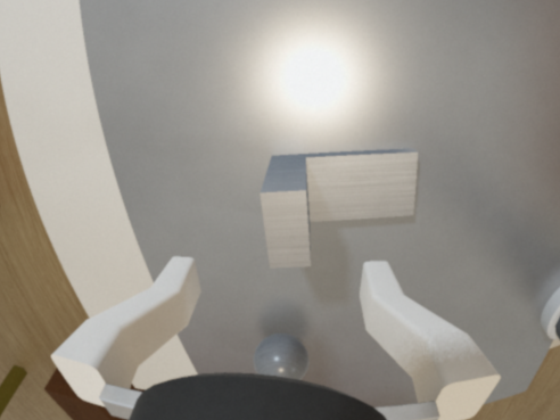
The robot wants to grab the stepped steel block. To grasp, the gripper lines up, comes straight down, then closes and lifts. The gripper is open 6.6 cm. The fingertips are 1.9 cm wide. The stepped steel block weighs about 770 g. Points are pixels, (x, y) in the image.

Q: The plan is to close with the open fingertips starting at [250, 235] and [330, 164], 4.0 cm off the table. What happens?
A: It swings in the fingers, since they grip too far from its center of mass.
